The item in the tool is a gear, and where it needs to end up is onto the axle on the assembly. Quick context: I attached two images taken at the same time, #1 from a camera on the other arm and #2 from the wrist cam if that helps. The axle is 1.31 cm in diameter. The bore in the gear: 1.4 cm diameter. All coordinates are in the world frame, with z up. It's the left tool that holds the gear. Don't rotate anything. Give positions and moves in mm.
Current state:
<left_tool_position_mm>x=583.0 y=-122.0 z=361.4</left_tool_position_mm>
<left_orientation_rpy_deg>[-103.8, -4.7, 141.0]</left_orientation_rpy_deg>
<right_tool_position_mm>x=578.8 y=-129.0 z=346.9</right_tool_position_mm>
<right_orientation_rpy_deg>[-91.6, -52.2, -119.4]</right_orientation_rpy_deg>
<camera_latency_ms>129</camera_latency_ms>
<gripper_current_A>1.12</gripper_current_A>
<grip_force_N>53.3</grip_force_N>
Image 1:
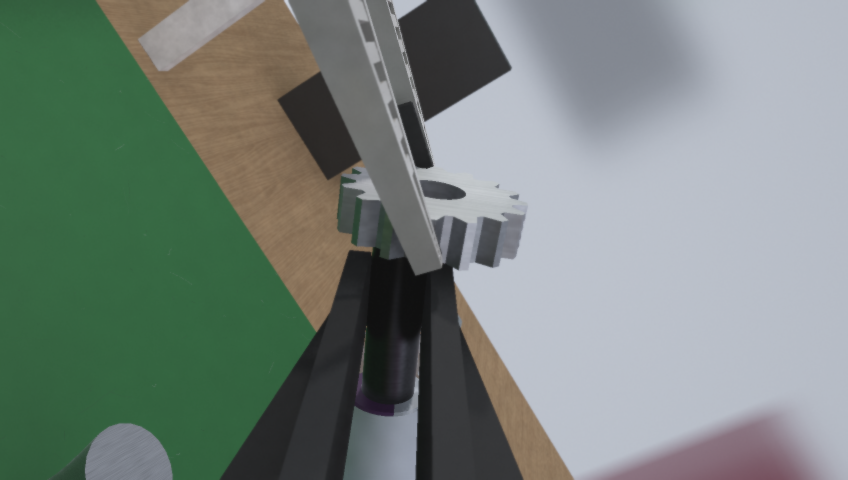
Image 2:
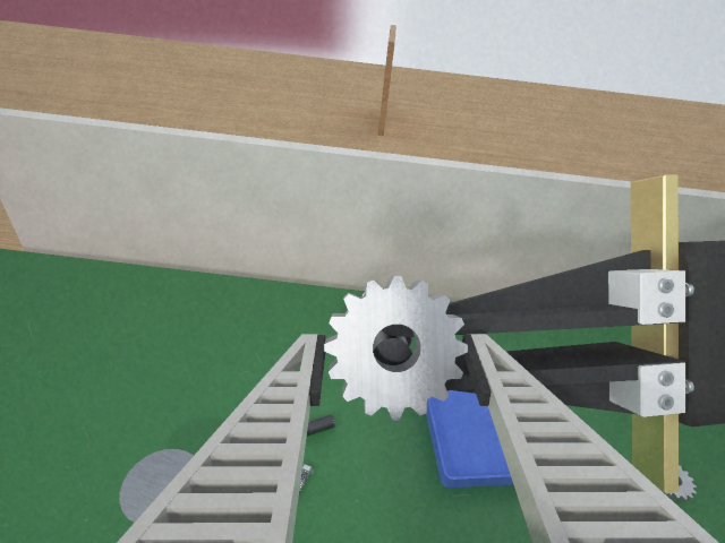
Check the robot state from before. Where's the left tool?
x=583.0 y=-122.0 z=361.4

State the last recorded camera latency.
129 ms

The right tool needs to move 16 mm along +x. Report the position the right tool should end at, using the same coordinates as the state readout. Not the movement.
x=594.8 y=-129.0 z=346.9
